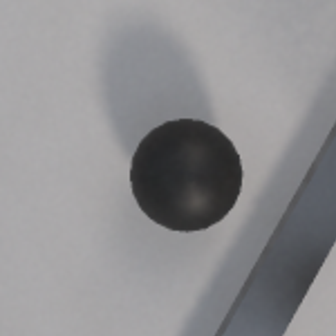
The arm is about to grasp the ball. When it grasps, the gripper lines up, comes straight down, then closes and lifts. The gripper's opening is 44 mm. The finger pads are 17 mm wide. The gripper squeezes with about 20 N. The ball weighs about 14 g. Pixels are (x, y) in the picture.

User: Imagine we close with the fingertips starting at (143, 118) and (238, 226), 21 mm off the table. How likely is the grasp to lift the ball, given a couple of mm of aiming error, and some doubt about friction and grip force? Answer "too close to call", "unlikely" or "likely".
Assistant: likely
